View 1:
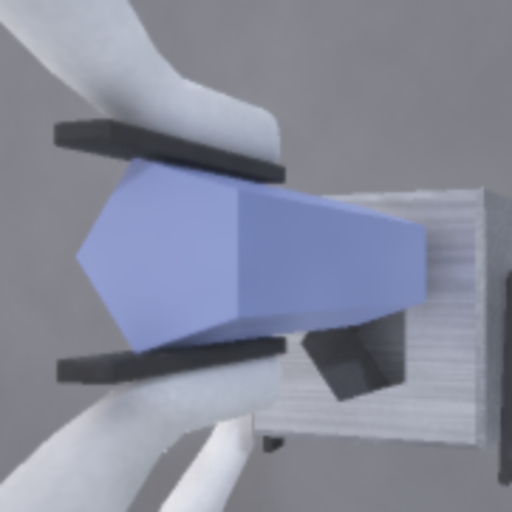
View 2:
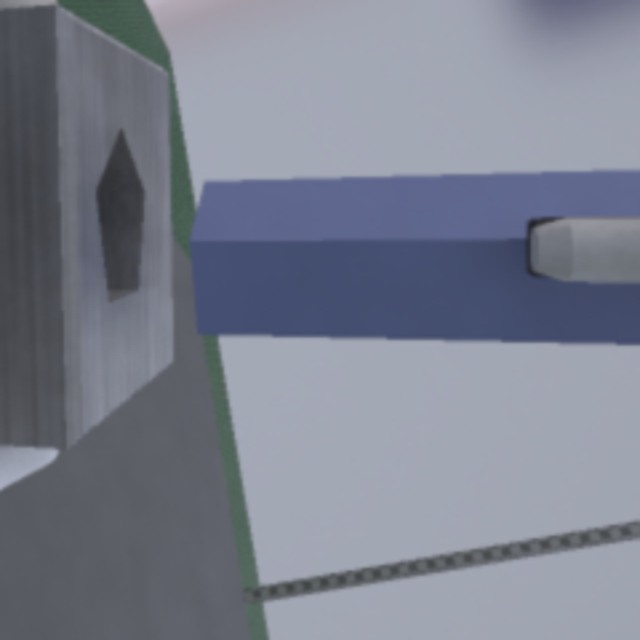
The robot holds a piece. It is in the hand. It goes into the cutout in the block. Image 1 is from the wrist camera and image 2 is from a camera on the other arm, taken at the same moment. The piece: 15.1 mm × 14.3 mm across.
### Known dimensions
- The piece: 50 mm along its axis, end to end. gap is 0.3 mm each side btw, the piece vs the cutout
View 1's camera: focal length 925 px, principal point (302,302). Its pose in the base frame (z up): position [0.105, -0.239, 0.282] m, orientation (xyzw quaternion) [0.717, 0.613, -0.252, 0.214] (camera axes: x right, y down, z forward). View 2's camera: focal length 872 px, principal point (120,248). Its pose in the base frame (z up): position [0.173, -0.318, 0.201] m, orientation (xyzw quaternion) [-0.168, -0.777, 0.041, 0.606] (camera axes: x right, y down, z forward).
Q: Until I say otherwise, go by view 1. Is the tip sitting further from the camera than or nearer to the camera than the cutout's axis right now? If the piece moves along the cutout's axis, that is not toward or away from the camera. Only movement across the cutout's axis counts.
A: nearer
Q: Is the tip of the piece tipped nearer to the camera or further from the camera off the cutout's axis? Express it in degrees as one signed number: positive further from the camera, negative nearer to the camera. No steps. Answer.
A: 0
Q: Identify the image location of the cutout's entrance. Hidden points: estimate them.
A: (356,344)
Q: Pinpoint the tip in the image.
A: (375,264)
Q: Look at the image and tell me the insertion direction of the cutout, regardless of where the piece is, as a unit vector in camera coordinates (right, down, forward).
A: [0.40, -0.02, 0.92]
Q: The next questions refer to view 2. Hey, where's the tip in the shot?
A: (205,262)
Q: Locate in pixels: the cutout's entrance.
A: (123,220)
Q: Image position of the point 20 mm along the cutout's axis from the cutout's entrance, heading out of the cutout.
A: (358,217)
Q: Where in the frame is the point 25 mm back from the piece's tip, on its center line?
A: (479,262)
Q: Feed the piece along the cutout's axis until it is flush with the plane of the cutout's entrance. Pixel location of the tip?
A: (152,262)
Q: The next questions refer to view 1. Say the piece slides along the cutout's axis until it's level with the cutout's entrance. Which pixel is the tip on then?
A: (388,265)
